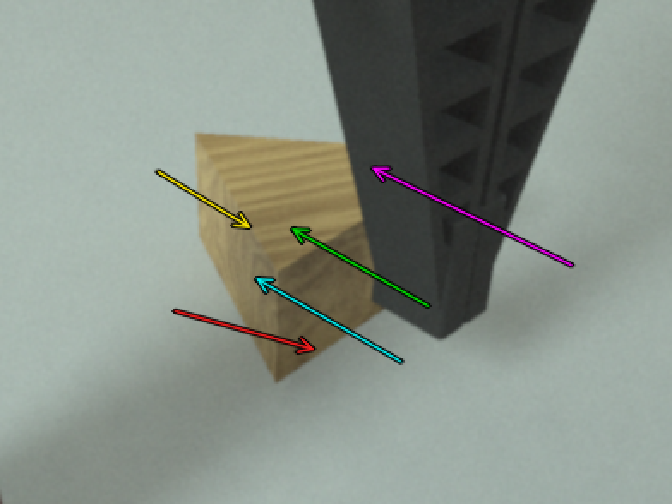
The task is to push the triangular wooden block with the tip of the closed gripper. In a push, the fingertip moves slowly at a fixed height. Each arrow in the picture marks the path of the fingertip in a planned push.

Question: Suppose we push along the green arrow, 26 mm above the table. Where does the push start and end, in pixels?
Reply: From [428, 305] to [293, 229]

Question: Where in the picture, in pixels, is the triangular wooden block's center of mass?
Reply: [313, 236]

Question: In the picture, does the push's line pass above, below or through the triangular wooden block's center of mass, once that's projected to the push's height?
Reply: Below it

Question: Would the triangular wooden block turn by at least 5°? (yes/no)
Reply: yes
